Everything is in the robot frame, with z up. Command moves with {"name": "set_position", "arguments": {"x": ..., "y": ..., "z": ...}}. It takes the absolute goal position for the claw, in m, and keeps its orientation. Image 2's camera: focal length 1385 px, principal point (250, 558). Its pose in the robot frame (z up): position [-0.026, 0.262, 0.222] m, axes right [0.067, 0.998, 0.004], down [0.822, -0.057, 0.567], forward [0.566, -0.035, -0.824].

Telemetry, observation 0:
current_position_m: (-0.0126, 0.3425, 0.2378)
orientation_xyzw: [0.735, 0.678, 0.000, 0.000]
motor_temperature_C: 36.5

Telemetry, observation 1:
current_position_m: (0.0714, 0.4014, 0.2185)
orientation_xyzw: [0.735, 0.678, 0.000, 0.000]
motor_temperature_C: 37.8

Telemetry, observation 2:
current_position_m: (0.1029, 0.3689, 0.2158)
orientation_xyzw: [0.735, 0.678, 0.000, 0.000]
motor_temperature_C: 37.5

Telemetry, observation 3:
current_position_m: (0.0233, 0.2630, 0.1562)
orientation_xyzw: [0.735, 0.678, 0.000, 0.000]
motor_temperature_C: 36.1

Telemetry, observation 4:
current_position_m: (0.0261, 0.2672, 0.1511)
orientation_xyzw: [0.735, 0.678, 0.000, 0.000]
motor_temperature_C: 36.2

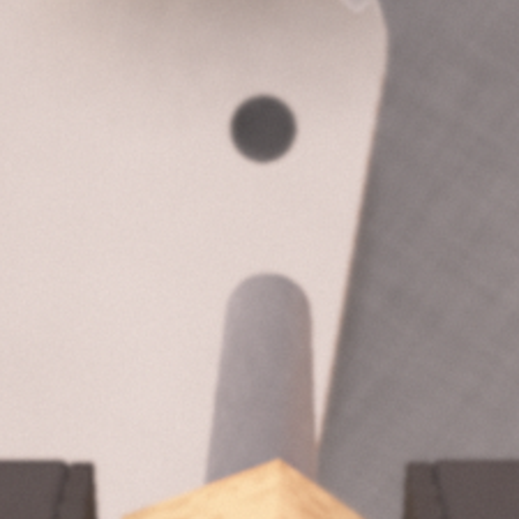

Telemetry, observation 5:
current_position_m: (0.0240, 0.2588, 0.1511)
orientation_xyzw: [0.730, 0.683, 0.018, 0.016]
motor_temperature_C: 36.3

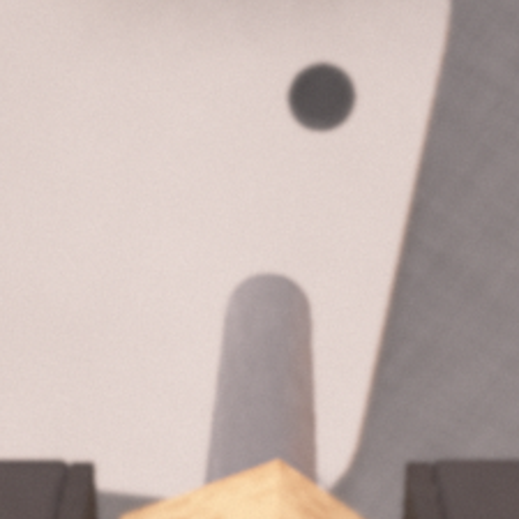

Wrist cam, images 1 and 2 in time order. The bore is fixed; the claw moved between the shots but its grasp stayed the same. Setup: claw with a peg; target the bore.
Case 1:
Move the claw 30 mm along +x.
{"name": "set_position", "arguments": {"x": 0.0540, "y": 0.2588, "z": 0.1511}}
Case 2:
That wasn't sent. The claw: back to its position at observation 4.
{"name": "set_position", "arguments": {"x": 0.0261, "y": 0.2672, "z": 0.1511}}
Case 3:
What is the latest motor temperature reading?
36.3 C
